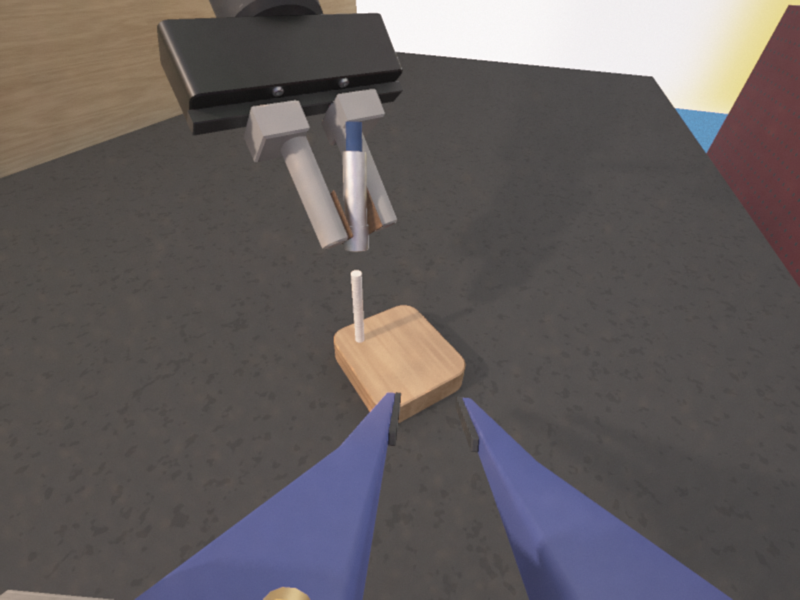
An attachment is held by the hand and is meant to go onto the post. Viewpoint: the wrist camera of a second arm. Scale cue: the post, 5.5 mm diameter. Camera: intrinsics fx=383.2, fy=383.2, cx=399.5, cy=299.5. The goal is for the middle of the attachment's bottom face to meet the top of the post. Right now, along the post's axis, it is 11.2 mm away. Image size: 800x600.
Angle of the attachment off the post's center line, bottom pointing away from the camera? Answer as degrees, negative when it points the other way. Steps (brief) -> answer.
If it were straight, the attachment would be seen about 56° from end-on
It's seen about 78° from end-on
Its rear end leans 78 - 56 = 22° away from the camera, so its bottom points toward the camera
Answer: -22
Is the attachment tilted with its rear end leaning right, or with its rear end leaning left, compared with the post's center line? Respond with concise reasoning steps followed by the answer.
Bottom at (356, 249)
50 mm back along its center line: (354, 145)
If it were straight, that would be at (350, 152)
The difference has a component of 3.8 px right
At about 2.21 px/mm, that's 3.8 / 2.21 = 1.7 mm
Its rear end leans asin(1.7 / 50) = 2° that way, so its bottom points left
Answer: right
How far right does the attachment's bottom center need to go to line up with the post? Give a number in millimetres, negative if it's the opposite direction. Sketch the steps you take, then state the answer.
Bottom at (356, 249), post at (356, 273)
Gap along the axis ≈ 11.2 mm
Pushed straight on, it lands at (357, 266)
Its miss has a component of 1.1 px right
Scale that way ≈ 1.88 px/mm
Offset = 1.1 / 1.88 = 0.6 mm
Answer: -0.6
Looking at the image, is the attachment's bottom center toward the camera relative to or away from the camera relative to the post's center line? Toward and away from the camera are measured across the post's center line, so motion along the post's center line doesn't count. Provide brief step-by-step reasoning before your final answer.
Bottom at (356, 249), post at (356, 273)
Gap along the axis ≈ 11.2 mm
Pushed straight on, it lands at (357, 266)
Its miss has a component of 6.9 px away from the camera
Scale that way ≈ 1.12 px/mm
Offset = 6.9 / 1.12 = 6.2 mm
Answer: away
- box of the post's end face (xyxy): [351, 270, 361, 276]
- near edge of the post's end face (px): (356, 276)
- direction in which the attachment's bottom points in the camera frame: [-0.02, 0.94, 0.33]
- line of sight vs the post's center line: 53°
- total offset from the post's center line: 6.2 mm
